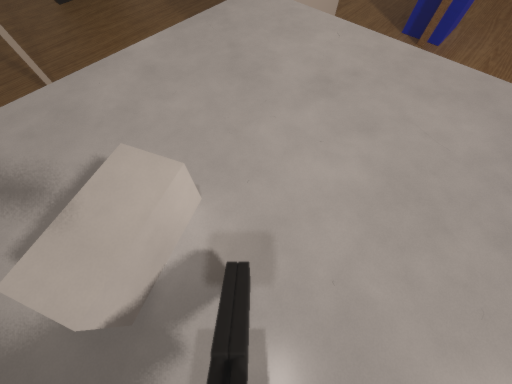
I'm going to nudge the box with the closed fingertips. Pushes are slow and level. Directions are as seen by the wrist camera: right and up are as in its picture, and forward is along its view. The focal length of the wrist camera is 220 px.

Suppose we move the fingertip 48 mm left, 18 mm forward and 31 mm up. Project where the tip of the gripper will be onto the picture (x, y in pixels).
(160, 211)

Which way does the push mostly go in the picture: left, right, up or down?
left

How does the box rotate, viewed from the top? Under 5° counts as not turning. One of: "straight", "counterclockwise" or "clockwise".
counterclockwise
